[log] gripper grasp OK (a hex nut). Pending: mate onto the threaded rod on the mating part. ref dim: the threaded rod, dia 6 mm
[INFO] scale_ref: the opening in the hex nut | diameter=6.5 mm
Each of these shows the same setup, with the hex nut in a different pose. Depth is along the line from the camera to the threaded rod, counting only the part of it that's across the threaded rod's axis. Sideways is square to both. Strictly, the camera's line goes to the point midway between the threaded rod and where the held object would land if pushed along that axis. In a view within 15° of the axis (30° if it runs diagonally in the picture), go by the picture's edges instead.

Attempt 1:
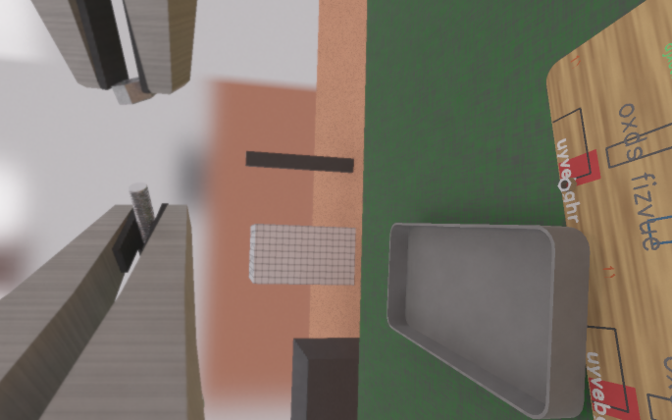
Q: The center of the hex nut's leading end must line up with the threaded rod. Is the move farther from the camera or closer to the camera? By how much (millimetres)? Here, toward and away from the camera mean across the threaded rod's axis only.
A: 2 mm closer

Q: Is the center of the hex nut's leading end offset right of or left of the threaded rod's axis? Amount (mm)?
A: 6 mm right

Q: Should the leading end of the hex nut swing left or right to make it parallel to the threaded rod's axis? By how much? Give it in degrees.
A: 9.7° left

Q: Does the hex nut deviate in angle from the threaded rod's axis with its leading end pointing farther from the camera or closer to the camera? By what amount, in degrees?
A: 7.0° closer
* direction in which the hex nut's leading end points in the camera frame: [0.20, 0.82, 0.53]
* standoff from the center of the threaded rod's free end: 26 mm

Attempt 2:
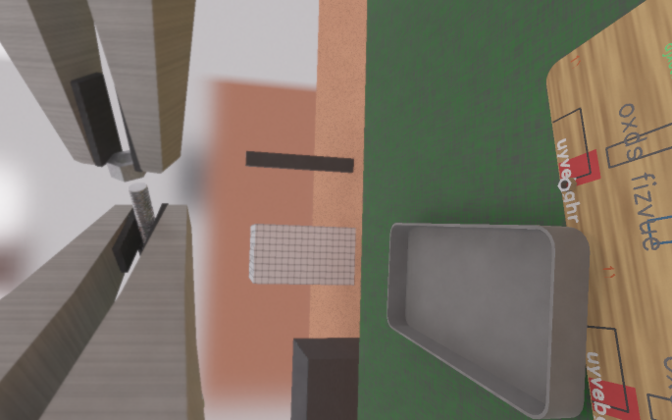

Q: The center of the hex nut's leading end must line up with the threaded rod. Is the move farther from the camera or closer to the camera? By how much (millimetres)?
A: 1 mm farther

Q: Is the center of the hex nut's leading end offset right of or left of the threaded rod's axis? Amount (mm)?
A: 1 mm left

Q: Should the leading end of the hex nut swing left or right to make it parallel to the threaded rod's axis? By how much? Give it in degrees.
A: 1.2° left

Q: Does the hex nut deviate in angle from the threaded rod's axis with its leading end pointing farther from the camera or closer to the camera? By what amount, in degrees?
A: 1.6° farther
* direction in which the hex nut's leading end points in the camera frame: [0.01, 0.80, 0.61]
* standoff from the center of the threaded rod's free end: 5 mm

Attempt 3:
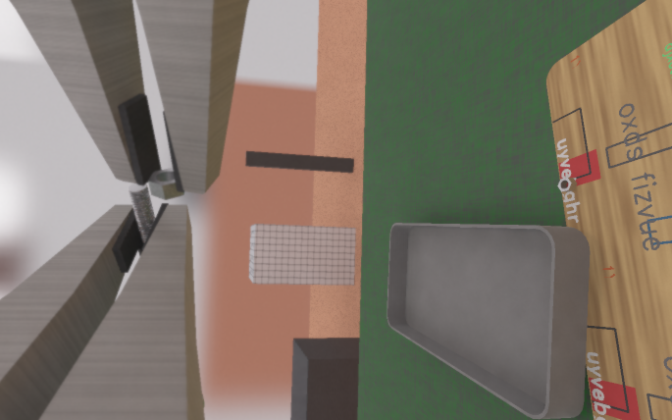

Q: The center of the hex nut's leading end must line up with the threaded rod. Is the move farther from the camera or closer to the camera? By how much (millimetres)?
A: 7 mm farther

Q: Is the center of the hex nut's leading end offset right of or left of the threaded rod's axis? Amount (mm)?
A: 9 mm right

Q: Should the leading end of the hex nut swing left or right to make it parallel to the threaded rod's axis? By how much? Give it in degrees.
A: 0.0°

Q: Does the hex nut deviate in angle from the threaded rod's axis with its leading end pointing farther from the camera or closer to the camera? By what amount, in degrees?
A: 0.0°
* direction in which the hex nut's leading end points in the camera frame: [0.00, 0.82, 0.58]
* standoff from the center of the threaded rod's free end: 0 mm

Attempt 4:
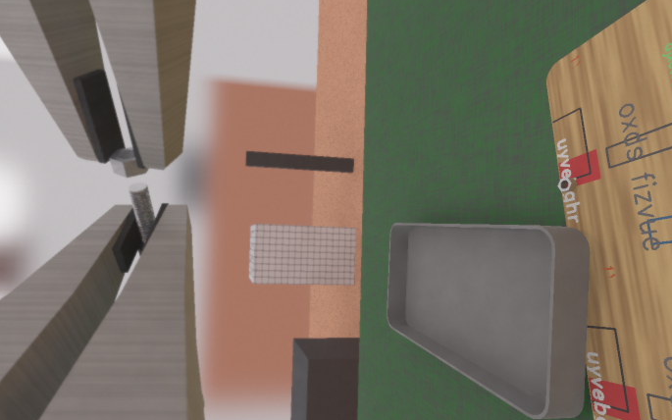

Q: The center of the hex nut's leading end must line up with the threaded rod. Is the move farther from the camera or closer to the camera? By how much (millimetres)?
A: 0 mm

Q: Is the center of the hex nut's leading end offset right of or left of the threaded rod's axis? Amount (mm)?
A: 0 mm

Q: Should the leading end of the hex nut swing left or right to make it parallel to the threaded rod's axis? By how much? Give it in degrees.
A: 0.0°

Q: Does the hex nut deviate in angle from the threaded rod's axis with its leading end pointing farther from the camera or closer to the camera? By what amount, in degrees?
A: 0.0°
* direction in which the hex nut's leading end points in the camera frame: [0.00, 0.82, 0.58]
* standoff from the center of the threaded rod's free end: 6 mm

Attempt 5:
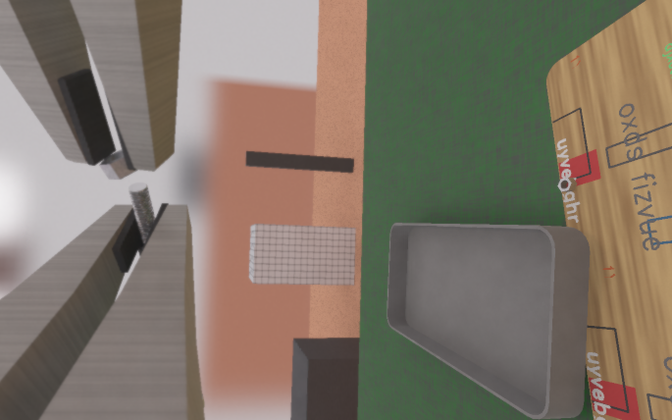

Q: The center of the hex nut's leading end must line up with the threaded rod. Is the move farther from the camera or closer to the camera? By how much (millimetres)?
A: 2 mm farther

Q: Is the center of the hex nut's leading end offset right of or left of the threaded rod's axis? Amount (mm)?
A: 2 mm left

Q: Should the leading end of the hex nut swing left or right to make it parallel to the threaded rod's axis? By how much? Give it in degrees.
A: 17.0° left

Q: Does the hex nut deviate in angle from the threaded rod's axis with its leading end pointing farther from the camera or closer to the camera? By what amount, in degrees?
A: 8.9° closer
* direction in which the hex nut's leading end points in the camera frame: [0.33, 0.78, 0.54]
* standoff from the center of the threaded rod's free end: 7 mm

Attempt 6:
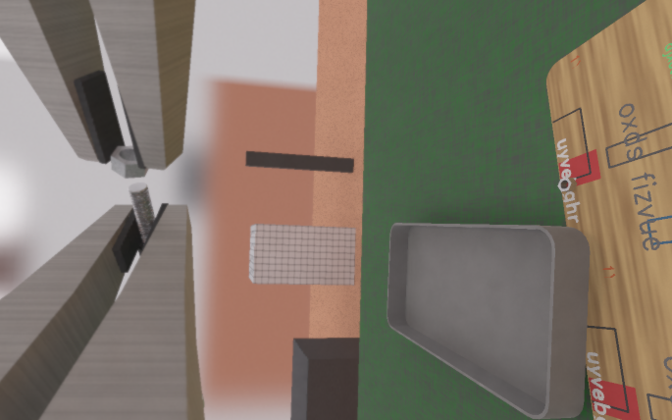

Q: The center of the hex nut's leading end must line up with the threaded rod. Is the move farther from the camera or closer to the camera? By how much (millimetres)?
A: 1 mm closer

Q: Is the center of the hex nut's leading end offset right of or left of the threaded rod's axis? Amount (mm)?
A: 1 mm left

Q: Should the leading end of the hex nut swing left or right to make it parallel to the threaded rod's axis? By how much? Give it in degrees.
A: 12.1° right

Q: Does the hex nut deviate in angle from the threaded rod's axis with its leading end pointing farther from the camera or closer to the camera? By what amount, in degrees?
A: 10.6° farther
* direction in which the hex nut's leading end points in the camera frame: [-0.26, 0.74, 0.62]
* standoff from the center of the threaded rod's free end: 6 mm

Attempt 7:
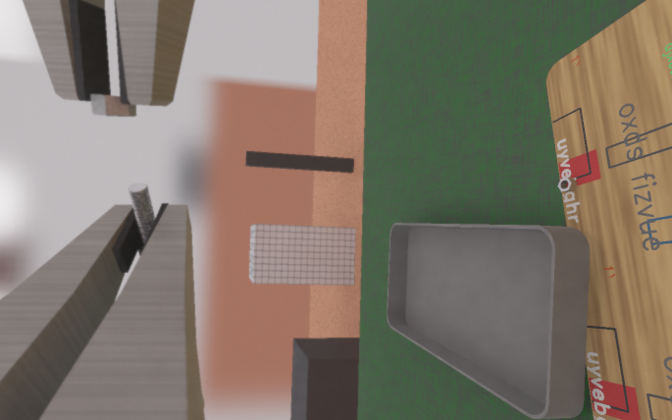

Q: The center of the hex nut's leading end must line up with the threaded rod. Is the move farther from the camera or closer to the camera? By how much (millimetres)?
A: 1 mm farther

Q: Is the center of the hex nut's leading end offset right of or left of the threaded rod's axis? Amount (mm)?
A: 1 mm left

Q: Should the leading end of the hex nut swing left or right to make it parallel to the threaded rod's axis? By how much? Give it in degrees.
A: 10.9° right

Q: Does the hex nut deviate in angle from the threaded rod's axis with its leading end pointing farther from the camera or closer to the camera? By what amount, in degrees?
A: 15.2° closer
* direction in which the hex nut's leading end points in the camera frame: [-0.07, 0.95, 0.29]
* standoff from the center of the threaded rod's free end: 23 mm

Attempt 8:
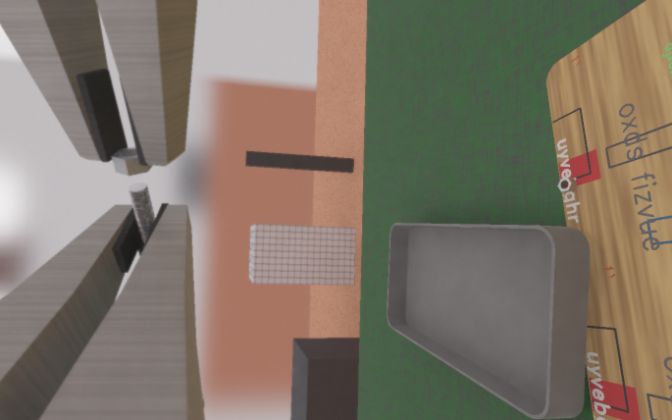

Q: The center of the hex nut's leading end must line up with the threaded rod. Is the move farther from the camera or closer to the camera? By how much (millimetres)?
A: 1 mm farther

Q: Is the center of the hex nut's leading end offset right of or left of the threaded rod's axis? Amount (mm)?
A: 1 mm right

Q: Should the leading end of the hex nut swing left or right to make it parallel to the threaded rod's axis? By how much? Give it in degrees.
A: 0.6° right

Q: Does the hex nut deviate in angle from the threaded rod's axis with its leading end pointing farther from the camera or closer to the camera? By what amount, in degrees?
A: 4.8° closer
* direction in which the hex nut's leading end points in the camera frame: [0.02, 0.86, 0.51]
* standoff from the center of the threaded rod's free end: 7 mm
